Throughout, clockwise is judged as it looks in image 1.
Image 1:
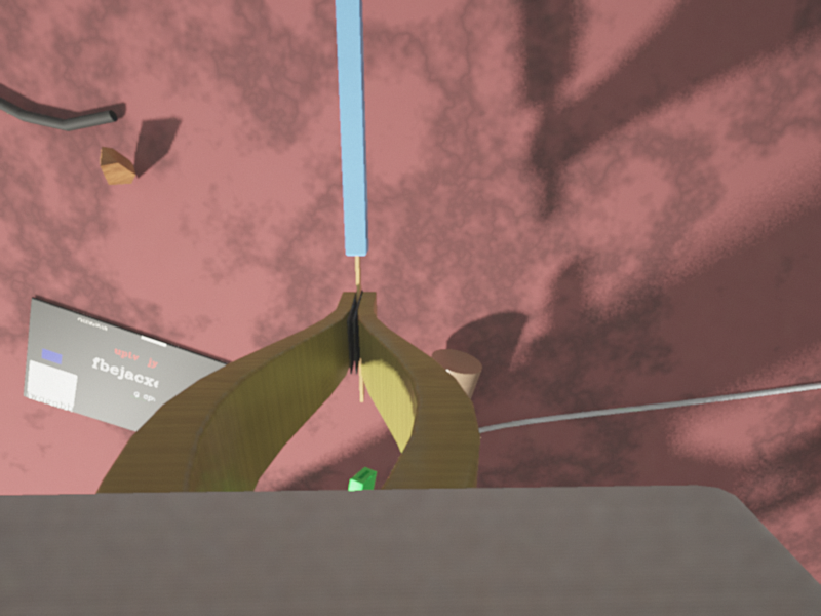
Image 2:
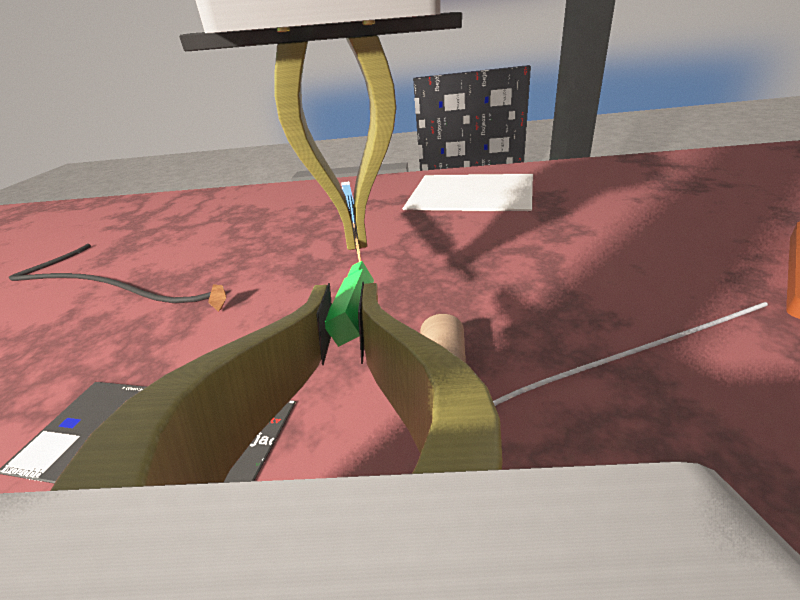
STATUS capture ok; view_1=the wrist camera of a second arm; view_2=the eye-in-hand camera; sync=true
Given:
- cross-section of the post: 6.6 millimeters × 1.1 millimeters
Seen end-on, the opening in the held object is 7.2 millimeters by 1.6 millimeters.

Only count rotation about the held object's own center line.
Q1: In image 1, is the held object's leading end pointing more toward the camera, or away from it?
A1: toward
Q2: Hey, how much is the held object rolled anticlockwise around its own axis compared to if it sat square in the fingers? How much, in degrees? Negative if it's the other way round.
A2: -28.1
